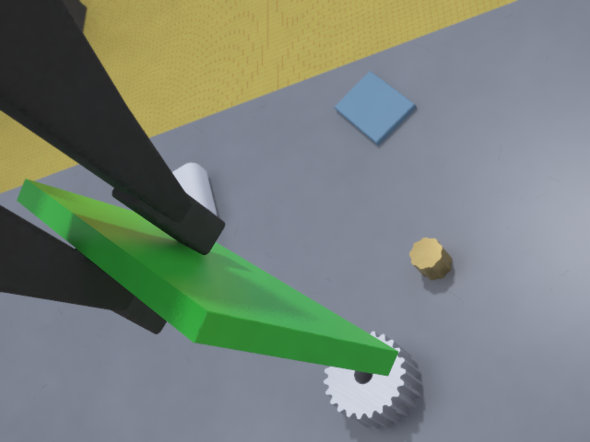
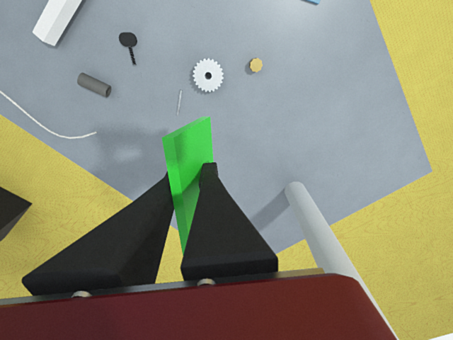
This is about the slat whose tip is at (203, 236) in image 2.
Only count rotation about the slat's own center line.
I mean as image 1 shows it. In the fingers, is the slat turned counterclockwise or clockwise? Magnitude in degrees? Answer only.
Counterclockwise, 15 deg

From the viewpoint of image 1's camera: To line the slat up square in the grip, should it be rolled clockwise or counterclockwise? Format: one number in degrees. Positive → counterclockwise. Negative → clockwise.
-15

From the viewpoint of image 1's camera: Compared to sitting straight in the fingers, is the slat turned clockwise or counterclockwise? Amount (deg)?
Counterclockwise, 15 deg
